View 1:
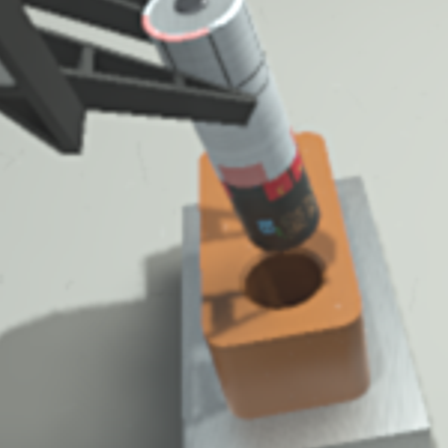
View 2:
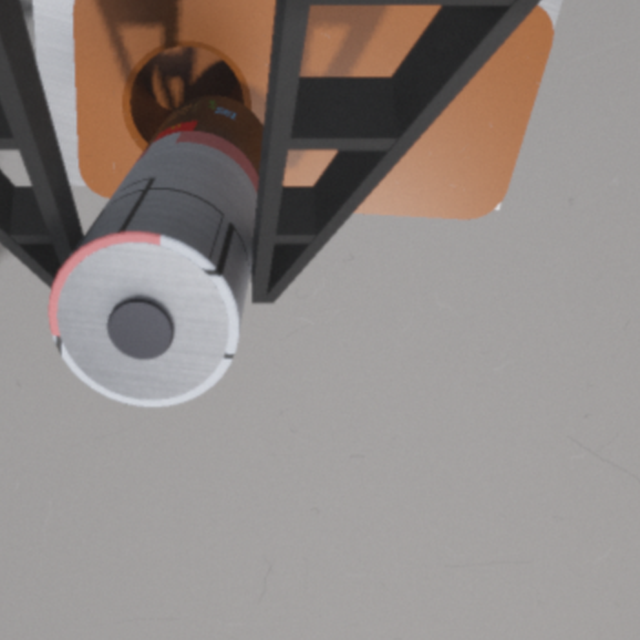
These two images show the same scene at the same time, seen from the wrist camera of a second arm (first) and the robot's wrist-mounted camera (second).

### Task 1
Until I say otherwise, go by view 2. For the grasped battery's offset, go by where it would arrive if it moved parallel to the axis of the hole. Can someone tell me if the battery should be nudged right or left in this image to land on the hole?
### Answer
It should be nudged left.

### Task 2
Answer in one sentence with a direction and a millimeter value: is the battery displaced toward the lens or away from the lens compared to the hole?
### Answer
It is displaced 3.0 mm away from the lens.

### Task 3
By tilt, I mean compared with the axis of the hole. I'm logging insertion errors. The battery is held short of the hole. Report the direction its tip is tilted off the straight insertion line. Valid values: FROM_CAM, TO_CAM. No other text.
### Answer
FROM_CAM

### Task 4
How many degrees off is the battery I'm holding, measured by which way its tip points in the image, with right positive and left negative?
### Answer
7°

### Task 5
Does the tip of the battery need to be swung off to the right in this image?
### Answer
No.

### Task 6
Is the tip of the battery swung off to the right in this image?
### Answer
Yes.
